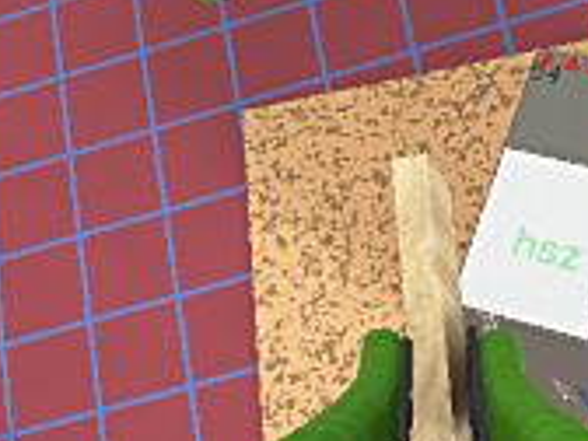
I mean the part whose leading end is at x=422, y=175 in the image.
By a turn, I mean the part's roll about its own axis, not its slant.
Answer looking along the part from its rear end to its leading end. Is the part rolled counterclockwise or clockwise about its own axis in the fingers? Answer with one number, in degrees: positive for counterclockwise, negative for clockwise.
18
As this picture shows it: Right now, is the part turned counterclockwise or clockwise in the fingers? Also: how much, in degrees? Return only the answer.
18 degrees counterclockwise
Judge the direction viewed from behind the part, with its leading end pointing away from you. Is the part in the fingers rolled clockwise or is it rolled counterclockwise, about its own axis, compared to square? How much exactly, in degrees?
18 degrees counterclockwise
